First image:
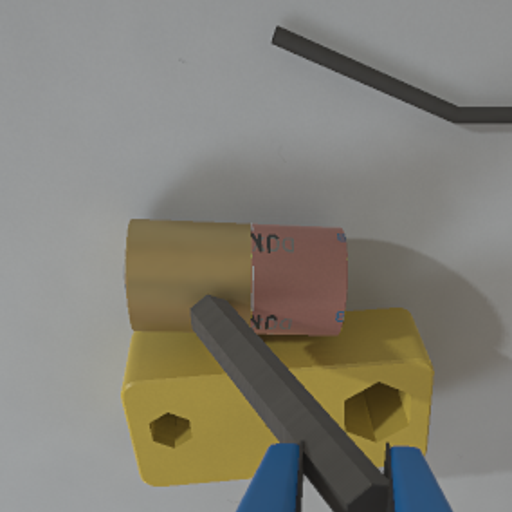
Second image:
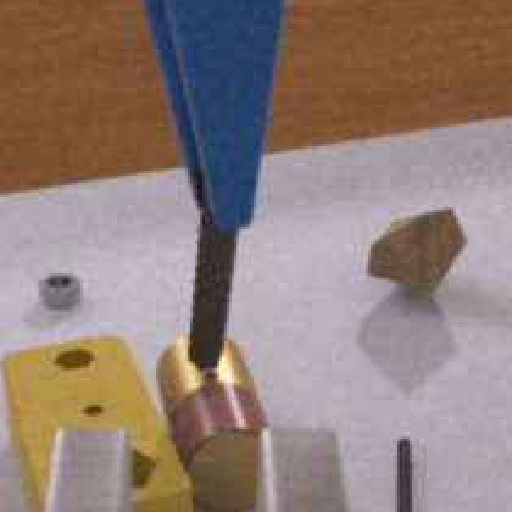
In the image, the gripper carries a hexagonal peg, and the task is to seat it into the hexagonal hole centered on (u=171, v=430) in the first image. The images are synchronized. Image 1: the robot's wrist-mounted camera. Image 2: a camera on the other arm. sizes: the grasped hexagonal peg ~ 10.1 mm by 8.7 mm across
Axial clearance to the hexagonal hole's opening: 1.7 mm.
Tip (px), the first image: (208, 314)
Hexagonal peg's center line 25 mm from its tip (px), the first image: (254, 368)
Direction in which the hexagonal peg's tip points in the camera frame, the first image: [-0.47, -0.55, 0.69]
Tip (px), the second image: (205, 357)
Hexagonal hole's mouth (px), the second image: (74, 359)
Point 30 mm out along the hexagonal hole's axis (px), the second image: (65, 260)
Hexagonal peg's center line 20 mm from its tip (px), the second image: (210, 309)
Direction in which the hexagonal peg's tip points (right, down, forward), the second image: [-0.06, 0.68, 0.73]
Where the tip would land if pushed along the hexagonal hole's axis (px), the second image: (205, 362)
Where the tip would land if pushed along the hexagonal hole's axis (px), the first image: (208, 310)
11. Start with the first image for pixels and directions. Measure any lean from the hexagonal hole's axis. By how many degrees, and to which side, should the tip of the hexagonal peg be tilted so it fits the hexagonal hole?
22° to the right
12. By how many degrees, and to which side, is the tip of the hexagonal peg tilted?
22° to the left
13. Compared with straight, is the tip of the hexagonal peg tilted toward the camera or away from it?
The tip is tilted 4° away from the camera.
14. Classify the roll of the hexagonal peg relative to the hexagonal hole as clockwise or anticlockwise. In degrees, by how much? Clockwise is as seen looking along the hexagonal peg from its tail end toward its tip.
2° clockwise
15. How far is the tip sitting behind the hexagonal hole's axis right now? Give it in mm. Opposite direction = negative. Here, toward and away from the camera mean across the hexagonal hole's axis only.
-35.3
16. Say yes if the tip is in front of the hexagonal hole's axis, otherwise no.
Yes
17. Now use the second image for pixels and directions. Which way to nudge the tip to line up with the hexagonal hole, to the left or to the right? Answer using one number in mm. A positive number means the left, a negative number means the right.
35.4
